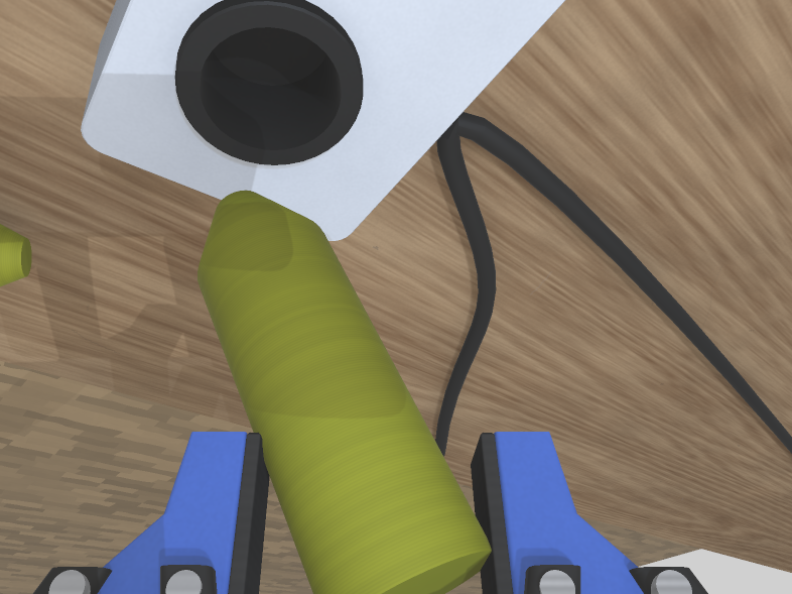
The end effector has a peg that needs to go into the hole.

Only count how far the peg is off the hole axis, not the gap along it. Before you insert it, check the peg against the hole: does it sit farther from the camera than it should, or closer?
Farther
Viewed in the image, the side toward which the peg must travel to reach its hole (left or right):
Right
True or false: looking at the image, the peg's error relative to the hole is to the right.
False
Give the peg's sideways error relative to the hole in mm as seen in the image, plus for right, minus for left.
-6.2 mm
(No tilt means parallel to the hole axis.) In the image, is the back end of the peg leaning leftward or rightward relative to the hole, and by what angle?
Rightward, 18°
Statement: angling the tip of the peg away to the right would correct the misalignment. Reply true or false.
true
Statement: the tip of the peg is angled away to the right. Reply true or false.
false
